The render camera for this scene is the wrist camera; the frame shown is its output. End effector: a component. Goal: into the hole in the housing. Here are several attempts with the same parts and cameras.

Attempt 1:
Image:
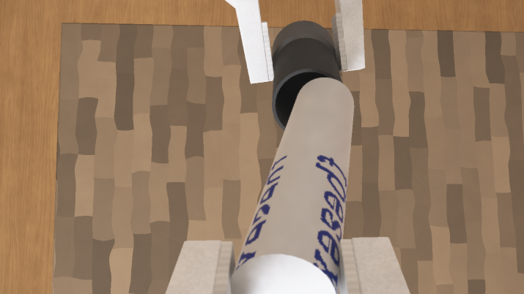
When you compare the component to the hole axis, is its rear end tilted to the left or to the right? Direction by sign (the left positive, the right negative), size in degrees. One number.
+8.1
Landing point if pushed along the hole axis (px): (324, 103)
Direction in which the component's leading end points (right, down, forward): [0.14, -0.48, 0.86]

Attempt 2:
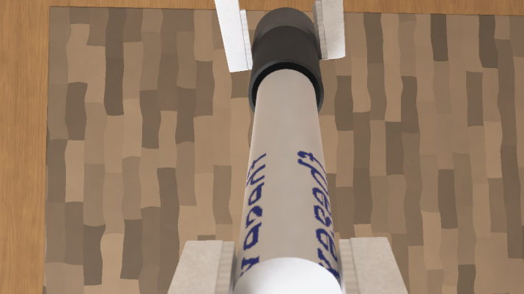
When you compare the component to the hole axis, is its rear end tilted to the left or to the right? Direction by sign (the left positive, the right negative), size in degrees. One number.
0.0
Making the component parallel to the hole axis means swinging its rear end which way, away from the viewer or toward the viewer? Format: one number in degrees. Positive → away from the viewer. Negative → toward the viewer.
0.0
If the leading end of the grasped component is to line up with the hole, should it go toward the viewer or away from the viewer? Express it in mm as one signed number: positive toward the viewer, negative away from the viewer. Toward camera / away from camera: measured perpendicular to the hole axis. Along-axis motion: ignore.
0
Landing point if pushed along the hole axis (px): (286, 95)
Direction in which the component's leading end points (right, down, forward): [-0.01, -0.51, 0.86]

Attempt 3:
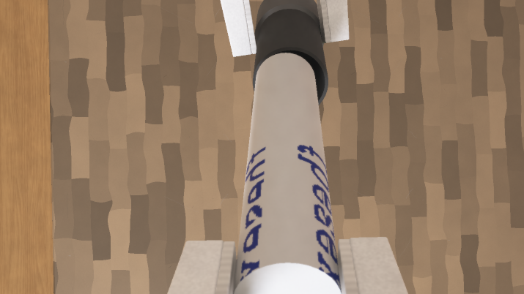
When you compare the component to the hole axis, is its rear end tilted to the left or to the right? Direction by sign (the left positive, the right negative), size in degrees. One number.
0.0
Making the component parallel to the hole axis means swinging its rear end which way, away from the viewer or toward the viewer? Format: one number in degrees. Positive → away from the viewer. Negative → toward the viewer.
0.0
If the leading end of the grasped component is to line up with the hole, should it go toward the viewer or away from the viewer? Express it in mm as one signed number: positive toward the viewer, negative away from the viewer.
-3
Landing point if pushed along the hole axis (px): (285, 76)
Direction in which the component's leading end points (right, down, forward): [-0.01, -0.57, 0.82]

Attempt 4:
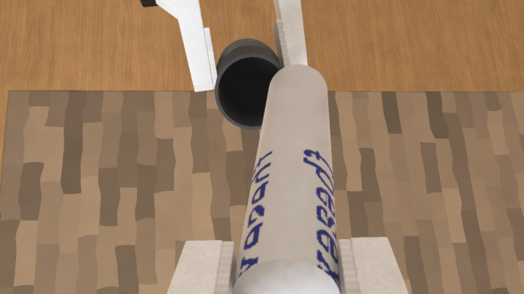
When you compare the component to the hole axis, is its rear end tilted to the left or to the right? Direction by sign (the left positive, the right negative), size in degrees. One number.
+7.4
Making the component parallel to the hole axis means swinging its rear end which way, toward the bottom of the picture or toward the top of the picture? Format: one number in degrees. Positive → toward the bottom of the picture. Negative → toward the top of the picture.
-13.7
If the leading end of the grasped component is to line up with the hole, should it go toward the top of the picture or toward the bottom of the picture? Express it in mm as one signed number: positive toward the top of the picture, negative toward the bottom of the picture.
0
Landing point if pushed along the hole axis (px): (296, 91)
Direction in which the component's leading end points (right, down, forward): [0.04, -0.53, 0.85]

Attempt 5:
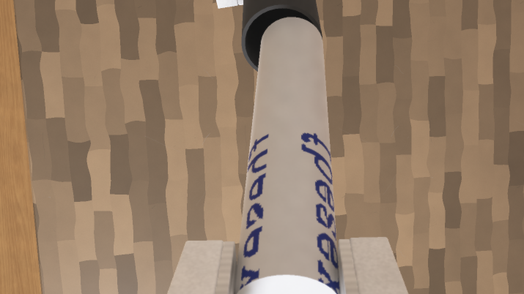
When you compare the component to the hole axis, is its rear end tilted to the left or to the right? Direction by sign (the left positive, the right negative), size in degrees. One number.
+3.2
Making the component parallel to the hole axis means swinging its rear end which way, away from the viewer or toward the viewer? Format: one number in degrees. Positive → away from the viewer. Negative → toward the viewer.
+0.6
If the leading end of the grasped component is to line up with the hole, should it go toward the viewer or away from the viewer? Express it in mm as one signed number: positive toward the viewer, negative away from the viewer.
+1
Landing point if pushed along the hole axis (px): (291, 45)
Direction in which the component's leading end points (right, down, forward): [0.01, -0.68, 0.73]

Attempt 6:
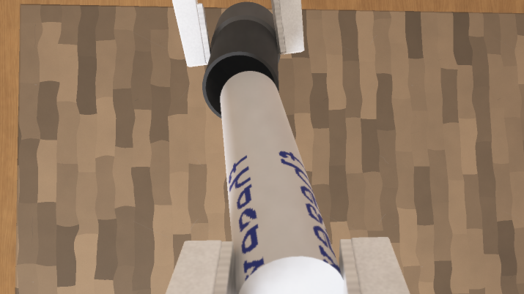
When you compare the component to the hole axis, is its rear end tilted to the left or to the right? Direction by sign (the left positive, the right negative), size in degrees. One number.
-6.2
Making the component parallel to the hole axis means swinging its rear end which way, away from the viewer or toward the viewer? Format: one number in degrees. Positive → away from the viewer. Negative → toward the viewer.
+1.1
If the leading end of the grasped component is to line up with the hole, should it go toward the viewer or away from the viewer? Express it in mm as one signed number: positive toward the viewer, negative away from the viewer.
+3
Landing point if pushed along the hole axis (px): (250, 96)
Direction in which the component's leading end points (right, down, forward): [-0.14, -0.51, 0.85]

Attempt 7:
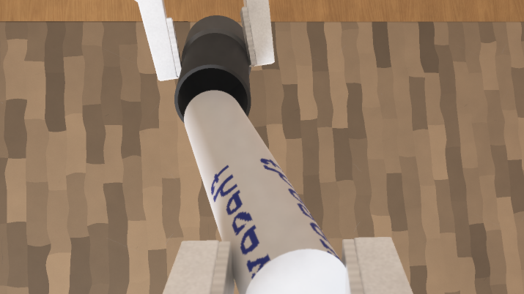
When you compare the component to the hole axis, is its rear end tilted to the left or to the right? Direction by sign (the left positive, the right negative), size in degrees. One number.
-10.4
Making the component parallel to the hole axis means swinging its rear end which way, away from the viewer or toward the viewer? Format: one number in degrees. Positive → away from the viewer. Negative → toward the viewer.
+4.5
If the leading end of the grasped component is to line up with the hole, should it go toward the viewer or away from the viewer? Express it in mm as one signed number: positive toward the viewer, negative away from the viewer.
+5
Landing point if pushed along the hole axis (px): (213, 114)
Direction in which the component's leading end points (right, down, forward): [-0.28, -0.43, 0.86]

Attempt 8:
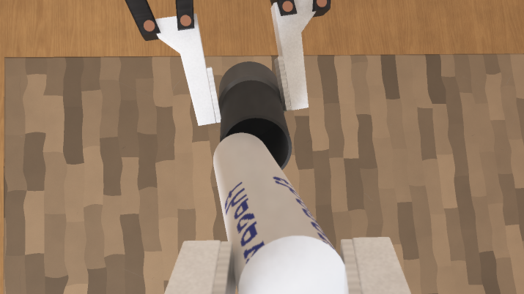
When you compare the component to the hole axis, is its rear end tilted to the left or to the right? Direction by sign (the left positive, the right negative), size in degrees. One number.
-5.2
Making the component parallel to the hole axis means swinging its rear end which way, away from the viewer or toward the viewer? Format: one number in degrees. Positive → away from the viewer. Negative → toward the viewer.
+10.8
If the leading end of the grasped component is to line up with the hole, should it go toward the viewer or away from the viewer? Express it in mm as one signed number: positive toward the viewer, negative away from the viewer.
+3
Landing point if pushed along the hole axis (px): (241, 156)
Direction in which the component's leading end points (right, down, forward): [-0.18, -0.27, 0.94]
